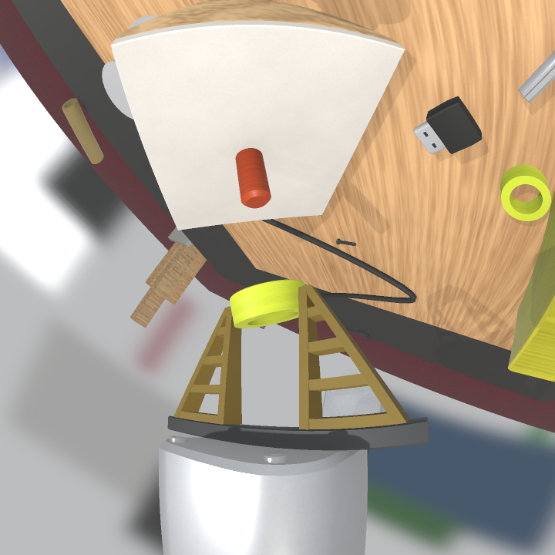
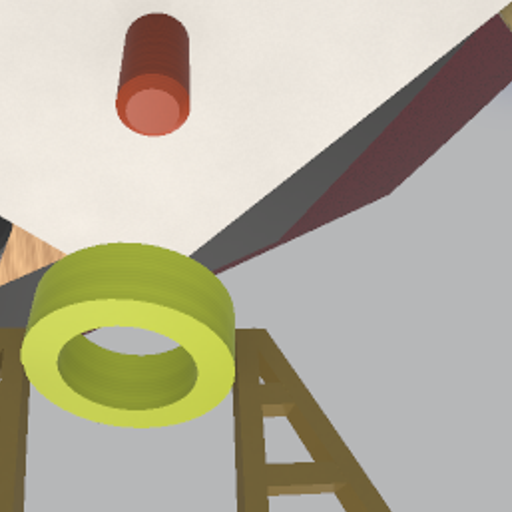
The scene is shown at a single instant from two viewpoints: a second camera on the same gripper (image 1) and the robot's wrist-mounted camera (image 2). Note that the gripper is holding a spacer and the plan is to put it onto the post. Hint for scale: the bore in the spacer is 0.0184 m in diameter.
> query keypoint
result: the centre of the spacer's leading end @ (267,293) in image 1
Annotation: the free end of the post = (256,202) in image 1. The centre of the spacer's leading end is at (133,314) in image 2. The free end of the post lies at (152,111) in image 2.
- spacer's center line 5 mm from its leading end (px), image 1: (270,306)
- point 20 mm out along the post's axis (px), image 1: (263,242)
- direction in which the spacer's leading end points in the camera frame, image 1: [-0.22, -0.93, 0.30]
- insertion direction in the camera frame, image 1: [-0.18, -0.94, 0.29]
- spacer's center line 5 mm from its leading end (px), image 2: (130,342)
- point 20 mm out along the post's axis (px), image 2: (148,180)
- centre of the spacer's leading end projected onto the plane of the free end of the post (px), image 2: (146,137)
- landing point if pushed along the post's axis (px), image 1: (251,196)
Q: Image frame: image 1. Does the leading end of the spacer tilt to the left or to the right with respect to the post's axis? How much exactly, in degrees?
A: left, 2°
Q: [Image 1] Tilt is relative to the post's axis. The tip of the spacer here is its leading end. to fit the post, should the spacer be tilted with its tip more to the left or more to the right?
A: right
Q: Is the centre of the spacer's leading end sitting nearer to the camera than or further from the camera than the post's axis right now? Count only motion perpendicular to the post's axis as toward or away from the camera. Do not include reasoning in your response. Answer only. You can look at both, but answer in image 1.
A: nearer
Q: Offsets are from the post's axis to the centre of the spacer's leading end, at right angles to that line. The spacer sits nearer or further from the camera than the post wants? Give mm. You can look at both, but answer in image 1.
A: Nearer, 5 mm.
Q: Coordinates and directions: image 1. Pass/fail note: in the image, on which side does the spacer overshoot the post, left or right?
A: Left
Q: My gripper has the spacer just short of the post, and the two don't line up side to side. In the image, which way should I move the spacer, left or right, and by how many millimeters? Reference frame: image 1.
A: Right, 2 mm
